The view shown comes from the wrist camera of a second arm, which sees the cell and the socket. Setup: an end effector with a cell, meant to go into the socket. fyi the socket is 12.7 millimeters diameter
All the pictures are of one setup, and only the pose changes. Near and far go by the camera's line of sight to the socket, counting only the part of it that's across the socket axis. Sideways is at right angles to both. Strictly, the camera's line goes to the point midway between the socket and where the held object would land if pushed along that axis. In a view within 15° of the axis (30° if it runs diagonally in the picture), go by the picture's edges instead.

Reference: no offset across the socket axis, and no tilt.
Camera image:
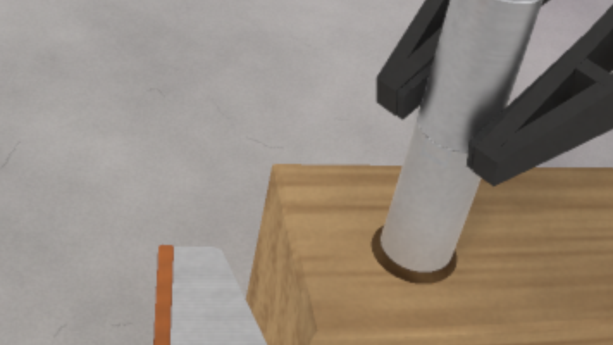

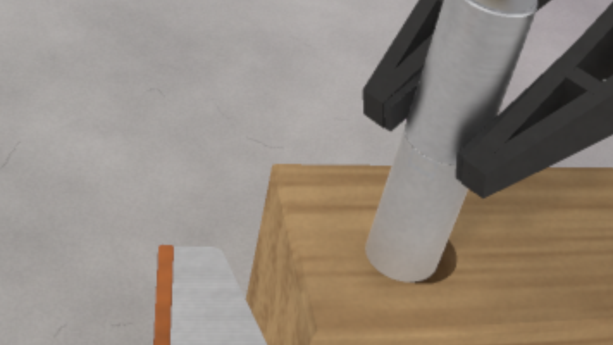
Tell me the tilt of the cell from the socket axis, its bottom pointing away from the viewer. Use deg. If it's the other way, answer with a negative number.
+0.7
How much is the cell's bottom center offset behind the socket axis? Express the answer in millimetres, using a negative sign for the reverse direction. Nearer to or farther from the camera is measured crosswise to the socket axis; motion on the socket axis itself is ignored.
-2.5
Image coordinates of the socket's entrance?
x=414, y=251
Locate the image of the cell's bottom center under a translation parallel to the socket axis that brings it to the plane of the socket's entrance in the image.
x=399, y=259

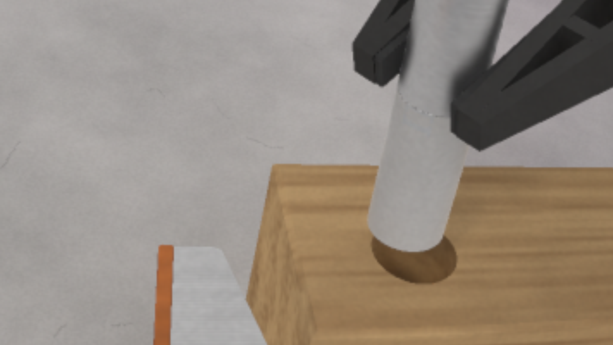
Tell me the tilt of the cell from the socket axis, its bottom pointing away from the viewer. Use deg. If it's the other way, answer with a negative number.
-1.1
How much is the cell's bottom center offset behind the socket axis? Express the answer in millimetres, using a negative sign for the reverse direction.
-4.4
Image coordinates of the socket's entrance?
x=414, y=251
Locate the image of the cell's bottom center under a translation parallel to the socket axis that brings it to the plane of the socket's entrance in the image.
x=391, y=266

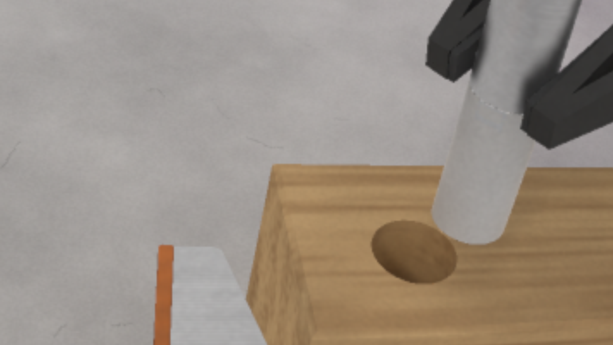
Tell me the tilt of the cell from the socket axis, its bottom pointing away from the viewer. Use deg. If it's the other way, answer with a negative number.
-1.1
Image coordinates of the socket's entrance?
x=414, y=251
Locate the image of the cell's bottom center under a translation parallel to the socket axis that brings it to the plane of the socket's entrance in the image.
x=452, y=258

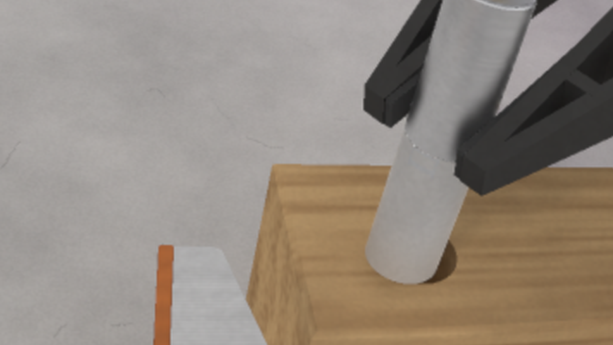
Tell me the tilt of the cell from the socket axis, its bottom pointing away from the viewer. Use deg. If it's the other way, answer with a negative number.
-2.0
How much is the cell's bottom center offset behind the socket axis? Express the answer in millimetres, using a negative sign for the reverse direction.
-2.8
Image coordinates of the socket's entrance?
x=414, y=251
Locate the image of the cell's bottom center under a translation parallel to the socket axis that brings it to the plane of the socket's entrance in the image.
x=399, y=260

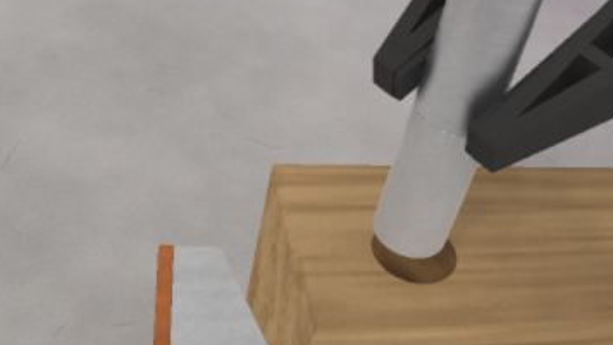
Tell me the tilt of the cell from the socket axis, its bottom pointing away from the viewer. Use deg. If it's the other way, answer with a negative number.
+0.9
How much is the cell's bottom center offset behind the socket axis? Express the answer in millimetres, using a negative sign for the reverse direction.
-1.9
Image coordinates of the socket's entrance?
x=414, y=251
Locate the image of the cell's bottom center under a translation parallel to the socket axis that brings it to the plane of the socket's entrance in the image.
x=400, y=256
